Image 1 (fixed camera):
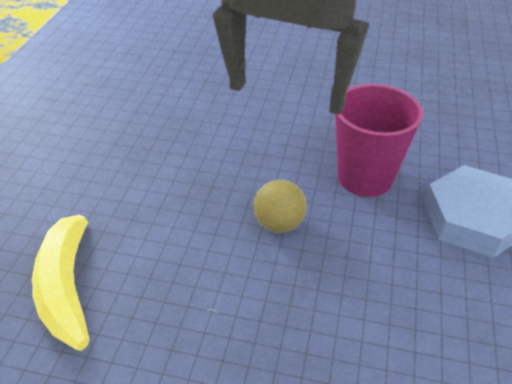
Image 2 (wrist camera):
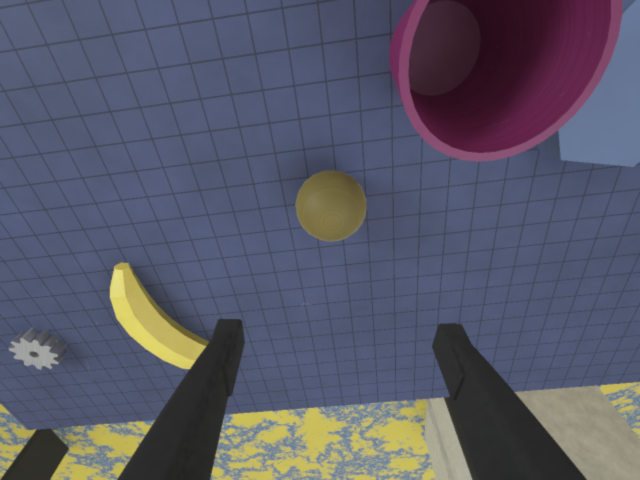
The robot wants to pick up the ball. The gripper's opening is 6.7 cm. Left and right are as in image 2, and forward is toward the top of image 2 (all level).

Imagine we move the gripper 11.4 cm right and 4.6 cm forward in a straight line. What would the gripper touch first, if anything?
Nothing
